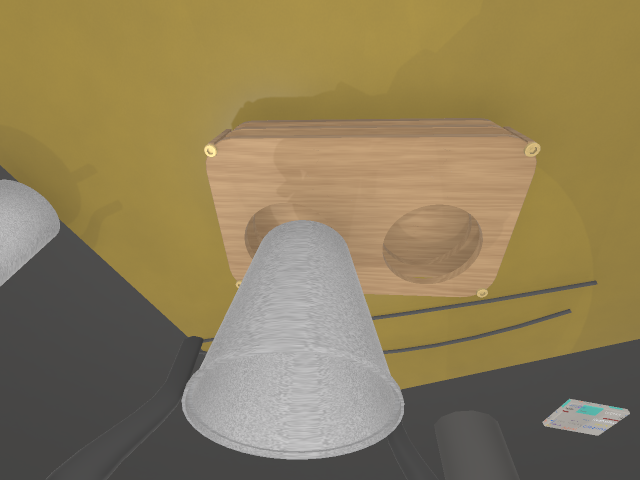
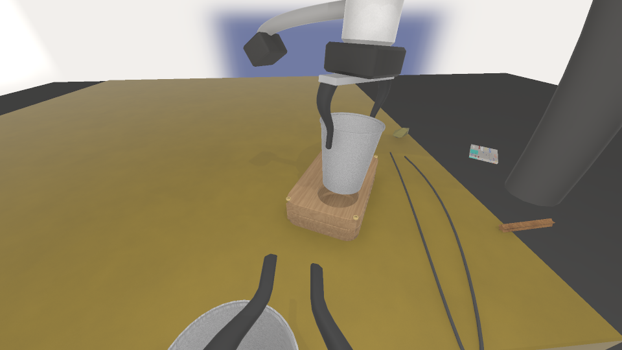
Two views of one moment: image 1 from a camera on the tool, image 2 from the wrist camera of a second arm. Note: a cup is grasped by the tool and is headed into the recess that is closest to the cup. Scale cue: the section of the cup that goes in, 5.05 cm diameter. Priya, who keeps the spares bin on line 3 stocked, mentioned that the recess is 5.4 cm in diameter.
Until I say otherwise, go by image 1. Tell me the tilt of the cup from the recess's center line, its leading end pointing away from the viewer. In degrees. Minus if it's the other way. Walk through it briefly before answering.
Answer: Leading end at (304, 258)
50 mm back along its center line: (299, 333)
If it were straight, that would be at (289, 330)
The difference has a component of 1.4 px away from the viewer
At about 1.58 px/mm, that's 1.4 / 1.58 = 0.9 mm
Its back end leans asin(0.9 / 50) = 1° that way, so its leading end points toward the viewer
Answer: -1

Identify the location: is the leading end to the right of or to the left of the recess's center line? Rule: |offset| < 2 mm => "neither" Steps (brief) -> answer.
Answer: Leading end at (304, 258), recess at (290, 244)
Gap along the axis ≈ 11.1 mm
Pushed straight in, it lands at (306, 247)
Its miss has a component of 16.3 px to the right
Scale that way ≈ 1.72 px/mm
Offset = 16.3 / 1.72 = 9.5 mm
Answer: Right
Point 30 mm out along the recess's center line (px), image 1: (280, 278)
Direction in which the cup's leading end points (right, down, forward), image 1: [0.00, -0.58, 0.81]
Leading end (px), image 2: (341, 183)
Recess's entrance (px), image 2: (337, 193)
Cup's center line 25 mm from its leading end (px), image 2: (344, 166)
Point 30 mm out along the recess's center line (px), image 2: (339, 174)
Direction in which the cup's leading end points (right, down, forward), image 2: [-0.07, 0.85, 0.52]
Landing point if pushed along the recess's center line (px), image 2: (341, 189)

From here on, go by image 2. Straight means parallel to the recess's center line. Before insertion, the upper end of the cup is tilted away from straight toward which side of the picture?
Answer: Right
